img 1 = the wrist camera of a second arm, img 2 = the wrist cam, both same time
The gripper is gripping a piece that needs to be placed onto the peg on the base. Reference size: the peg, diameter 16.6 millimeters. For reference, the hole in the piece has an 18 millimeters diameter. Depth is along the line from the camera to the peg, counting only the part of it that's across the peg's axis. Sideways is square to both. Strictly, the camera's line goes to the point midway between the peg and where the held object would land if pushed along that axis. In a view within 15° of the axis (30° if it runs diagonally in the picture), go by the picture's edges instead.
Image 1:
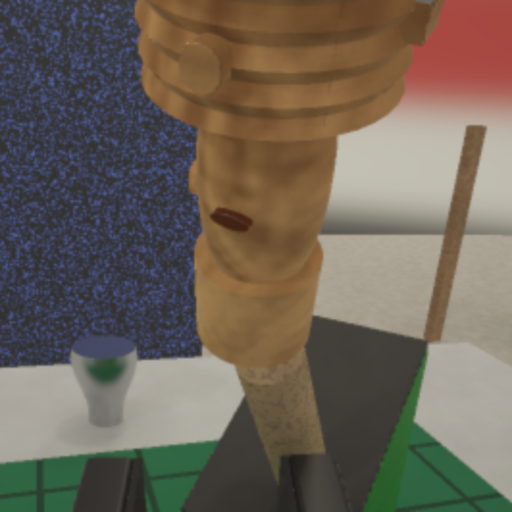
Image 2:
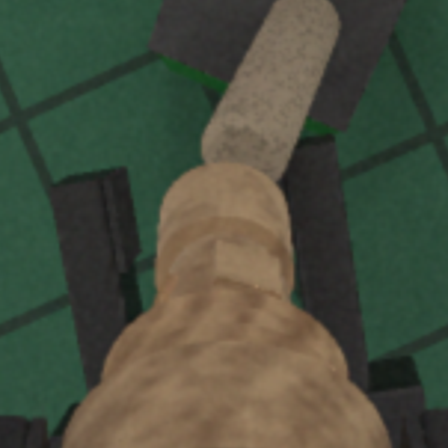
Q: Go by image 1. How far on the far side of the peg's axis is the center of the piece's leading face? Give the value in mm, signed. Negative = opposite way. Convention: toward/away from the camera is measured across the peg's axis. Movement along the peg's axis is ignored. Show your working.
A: Image 1: leading end at [253, 325], peg at [267, 349]
Image 2: leading end at [224, 218], peg at [241, 157]
Let g be the gap along the axis, d the offset away from image 1's camera, and s the offset to the right in image 1
s ≈ -1.5 mm
In image 1 it looks 5.6 mm out along the axis: 0.64 g + 0.77 d + 0.01 s = 5.6
In image 2 it looks 11.2 mm out along the axis: 0.53 g - 0.65 d - 0.55 s = 11.2
Solving: g = 14.1 mm, d = -4.4 mm
Final answer: -4.4

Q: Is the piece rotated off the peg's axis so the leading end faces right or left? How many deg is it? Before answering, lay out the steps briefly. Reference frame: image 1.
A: Leading end at [253, 325]
50 mm back along its center line: [272, 74]
If it were straight, that would be at [182, 87]
The difference has a component of 89.8 px right
At about 7.41 px/mm, that's 89.8 / 7.41 = 12.1 mm
Its rear end leans asin(12.1 / 50) = 14° that way, so its leading end points left
Final answer: Left, 14 degrees
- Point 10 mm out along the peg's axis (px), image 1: [259, 320]
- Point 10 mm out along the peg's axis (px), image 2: [229, 184]
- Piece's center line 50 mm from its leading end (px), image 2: [225, 392]
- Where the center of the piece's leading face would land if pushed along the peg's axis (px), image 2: [242, 179]
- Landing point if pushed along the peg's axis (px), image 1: [265, 366]
